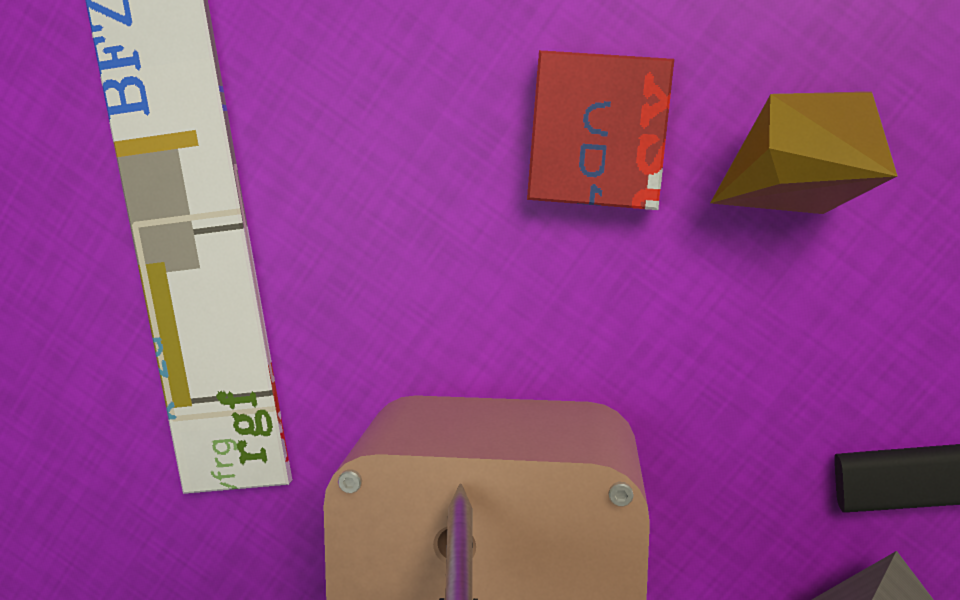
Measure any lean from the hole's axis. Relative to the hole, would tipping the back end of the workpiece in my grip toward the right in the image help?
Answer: No
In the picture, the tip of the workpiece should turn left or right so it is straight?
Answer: right
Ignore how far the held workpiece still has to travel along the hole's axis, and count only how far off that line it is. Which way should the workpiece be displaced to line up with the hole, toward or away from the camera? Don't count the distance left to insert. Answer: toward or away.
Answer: away
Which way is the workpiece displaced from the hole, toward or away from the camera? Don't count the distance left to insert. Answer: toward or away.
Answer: toward
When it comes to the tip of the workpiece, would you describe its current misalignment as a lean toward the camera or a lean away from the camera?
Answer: Toward
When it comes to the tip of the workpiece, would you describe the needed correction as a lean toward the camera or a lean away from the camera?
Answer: Away
